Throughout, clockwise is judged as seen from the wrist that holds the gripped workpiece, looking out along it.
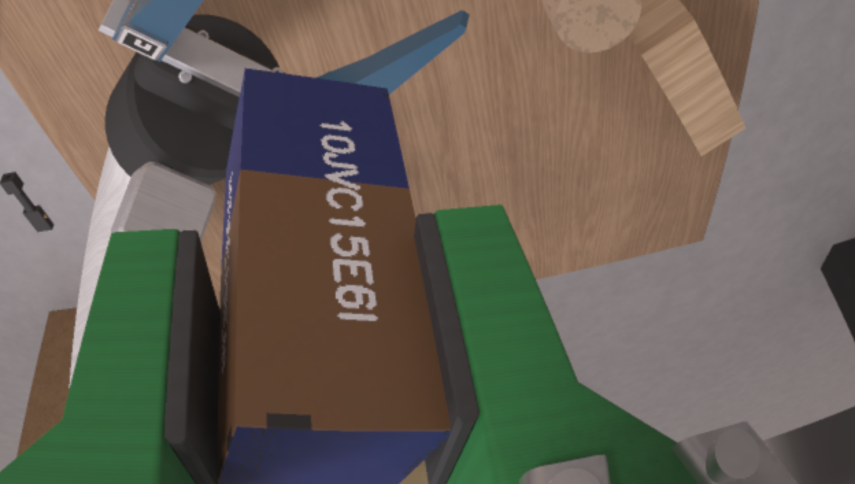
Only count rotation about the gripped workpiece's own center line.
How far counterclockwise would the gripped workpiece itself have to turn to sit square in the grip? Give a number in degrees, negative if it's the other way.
+14.6
